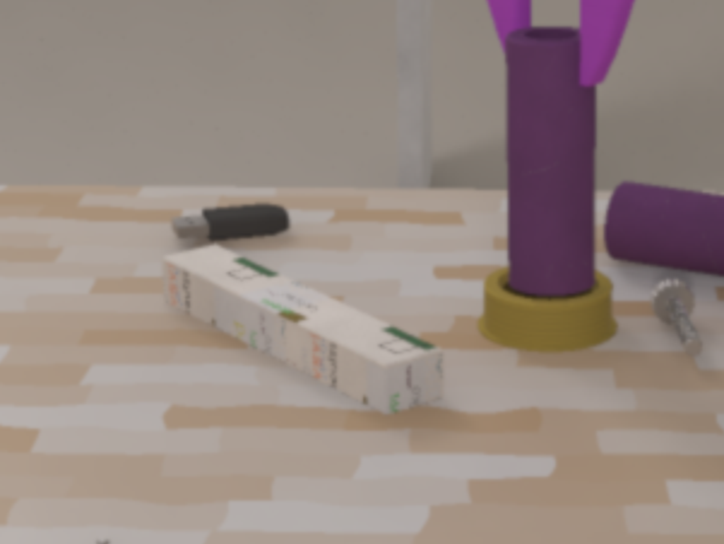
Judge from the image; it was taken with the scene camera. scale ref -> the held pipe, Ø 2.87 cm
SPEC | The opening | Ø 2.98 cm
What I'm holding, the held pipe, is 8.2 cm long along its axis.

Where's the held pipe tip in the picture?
x=551, y=281

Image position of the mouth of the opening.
x=548, y=282

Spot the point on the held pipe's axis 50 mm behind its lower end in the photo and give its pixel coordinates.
x=551, y=132

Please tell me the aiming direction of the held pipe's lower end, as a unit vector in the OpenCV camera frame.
[0.01, 0.93, 0.36]

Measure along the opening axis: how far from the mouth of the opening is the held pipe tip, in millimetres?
0.6 mm

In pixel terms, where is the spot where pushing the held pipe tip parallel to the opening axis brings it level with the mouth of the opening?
x=551, y=283
